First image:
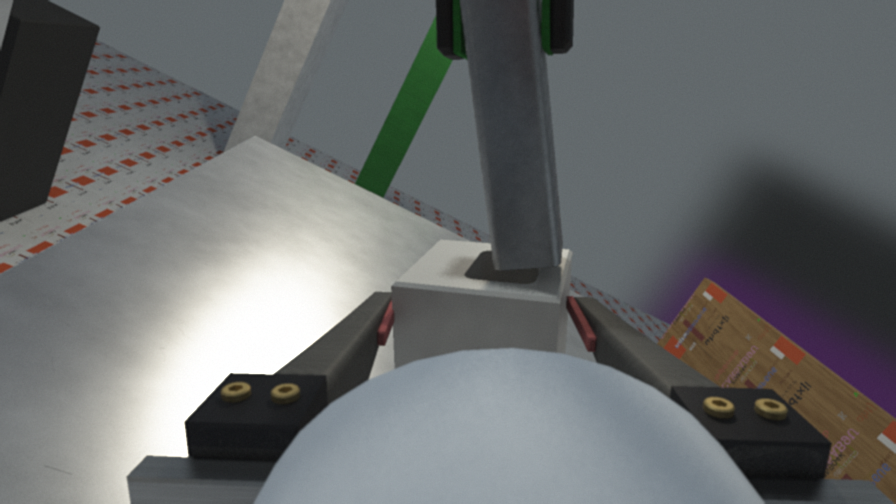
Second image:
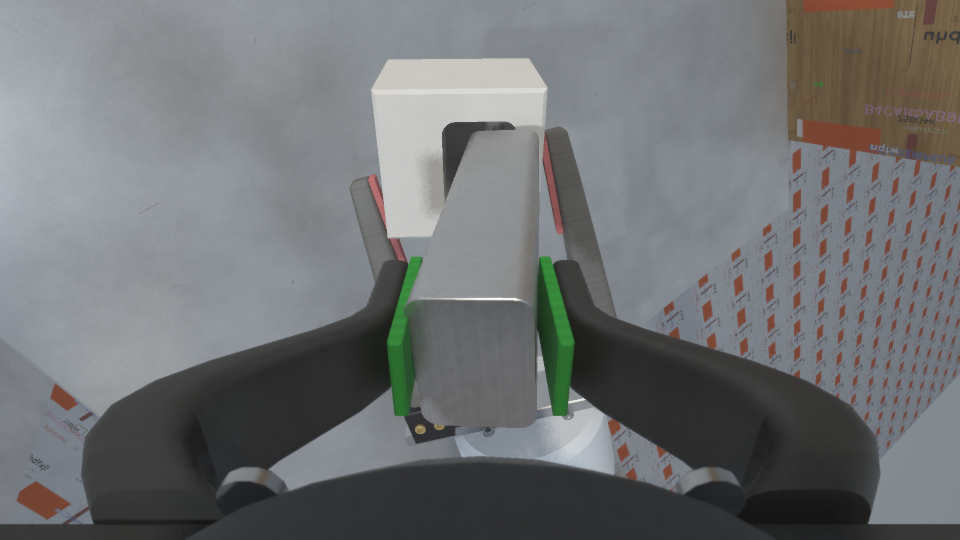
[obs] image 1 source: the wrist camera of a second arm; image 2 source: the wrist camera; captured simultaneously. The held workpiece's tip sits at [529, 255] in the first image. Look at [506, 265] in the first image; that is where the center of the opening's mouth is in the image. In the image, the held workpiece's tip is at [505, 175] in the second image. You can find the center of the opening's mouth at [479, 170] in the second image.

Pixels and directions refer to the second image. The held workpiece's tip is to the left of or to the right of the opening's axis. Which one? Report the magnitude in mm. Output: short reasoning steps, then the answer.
Leading end at [505, 175], opening at [479, 170]
Gap along the axis ≈ 4.3 mm
Pushed straight in, it lands at [504, 170]
Its miss has a component of 24.2 px to the right
Scale that way ≈ 3.19 px/mm
Offset = 24.2 / 3.19 = 7.6 mm
Final answer: right, 7.6 mm
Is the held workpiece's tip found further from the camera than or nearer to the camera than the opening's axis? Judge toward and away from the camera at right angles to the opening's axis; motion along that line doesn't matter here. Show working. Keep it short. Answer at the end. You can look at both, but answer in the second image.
The second image: leading end at [505, 175], opening at [479, 170]
The first image: leading end at [529, 255], opening at [506, 265]
Let g be the gap along the axis, d the offset away from the second image's camera, and s the offset to the right in the second image
s ≈ 7.6 mm
In the second image it looks 2.5 mm out along the axis: 0.38 g + 0.92 d - 0.06 s = 2.5
In the first image it looks 3.5 mm out along the axis: 0.94 g - 0.33 d = 3.5
Solving: g = 4.2 mm, d = 1.5 mm
Final answer: further
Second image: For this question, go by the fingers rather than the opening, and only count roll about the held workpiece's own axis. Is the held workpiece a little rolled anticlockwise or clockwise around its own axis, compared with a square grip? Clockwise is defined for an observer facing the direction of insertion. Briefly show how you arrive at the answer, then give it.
Across its leading end, its midline runs from [471, 176] to [539, 175]
Square in the fingers, that would run from [471, 174] to [539, 177]
So it's rolled about 4° anticlockwise
Final answer: anticlockwise
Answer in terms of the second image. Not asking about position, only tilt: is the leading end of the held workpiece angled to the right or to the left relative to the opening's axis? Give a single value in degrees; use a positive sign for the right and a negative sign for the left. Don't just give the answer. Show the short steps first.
Leading end at [505, 175]
50 mm back along its center line: [491, 260]
If it were straight, that would be at [523, 262]
The difference has a component of 31.6 px to the left
At about 4.46 px/mm, that's 31.6 / 4.46 = 7.1 mm
Its tail end leans asin(7.1 / 50) = 8° that way, so its leading end points to the right
Final answer: 8
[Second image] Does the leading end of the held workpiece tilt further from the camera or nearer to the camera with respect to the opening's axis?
further
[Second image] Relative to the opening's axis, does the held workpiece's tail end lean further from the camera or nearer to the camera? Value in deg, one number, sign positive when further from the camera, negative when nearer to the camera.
-2
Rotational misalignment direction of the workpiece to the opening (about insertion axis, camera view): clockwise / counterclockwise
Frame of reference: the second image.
counterclockwise
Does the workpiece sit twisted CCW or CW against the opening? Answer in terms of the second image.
It sits twisted 4° CCW.
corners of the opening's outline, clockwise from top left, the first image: [482, 249], [546, 254], [534, 285], [461, 278]
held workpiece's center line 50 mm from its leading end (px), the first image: [512, 96]
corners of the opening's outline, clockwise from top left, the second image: [441, 122], [517, 121], [514, 213], [445, 214]
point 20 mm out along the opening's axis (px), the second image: [482, 197]
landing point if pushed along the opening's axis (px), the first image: [529, 267]
